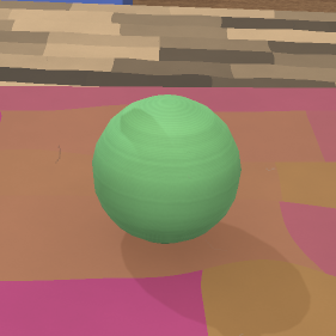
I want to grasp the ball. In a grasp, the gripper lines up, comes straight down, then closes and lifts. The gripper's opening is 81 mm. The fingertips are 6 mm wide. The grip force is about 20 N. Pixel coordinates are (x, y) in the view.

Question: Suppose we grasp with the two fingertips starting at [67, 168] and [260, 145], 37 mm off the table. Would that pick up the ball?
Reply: Yes
